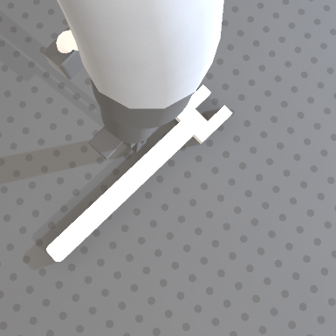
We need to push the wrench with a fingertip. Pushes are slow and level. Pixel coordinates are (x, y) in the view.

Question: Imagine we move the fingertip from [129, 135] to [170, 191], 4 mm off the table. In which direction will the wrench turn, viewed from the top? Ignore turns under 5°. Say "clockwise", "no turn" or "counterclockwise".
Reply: clockwise
